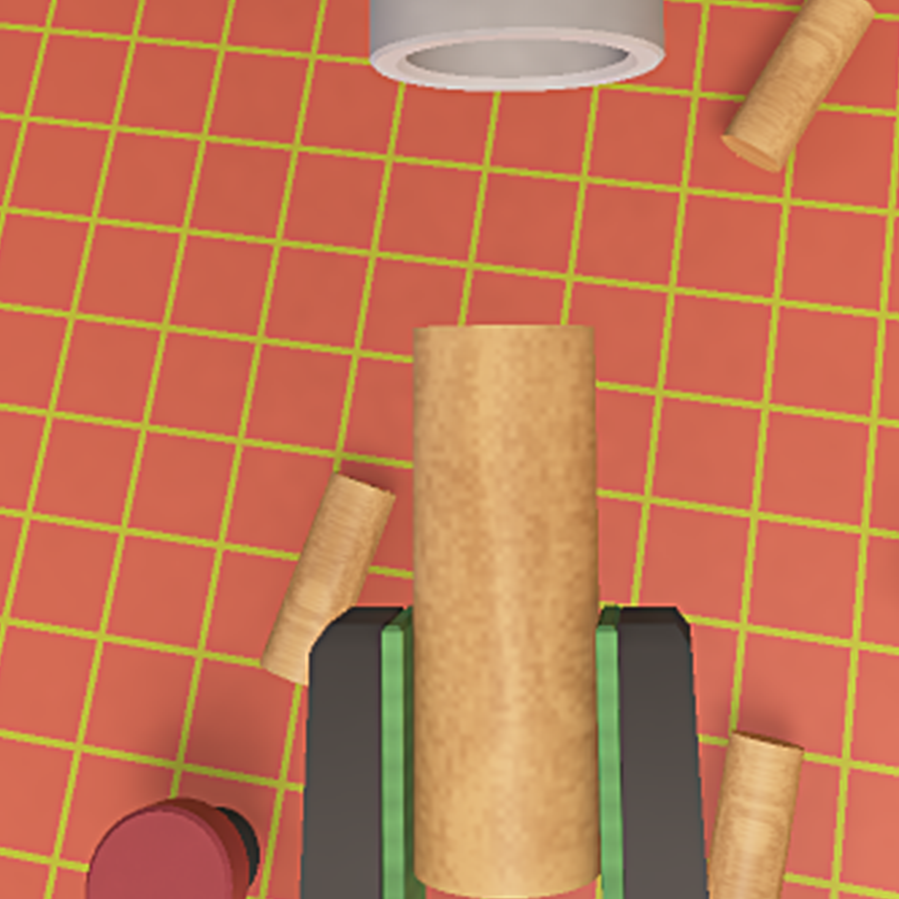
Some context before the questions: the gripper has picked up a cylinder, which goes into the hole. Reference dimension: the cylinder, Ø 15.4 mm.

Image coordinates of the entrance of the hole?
[517, 65]

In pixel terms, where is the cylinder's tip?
[503, 327]

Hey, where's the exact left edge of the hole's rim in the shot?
[405, 67]

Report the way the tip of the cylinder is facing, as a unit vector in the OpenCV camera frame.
[-0.01, -0.99, 0.15]

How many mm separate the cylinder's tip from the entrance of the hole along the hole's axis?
21.1 mm

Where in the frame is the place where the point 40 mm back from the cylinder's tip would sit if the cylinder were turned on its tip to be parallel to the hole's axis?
[512, 824]

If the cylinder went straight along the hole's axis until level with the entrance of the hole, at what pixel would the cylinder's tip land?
[499, 83]

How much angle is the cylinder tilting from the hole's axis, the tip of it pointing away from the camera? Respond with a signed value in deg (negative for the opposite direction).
0

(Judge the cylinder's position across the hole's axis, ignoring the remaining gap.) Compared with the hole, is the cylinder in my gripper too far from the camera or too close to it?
It's too far from the camera.

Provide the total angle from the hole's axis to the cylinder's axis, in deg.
0°
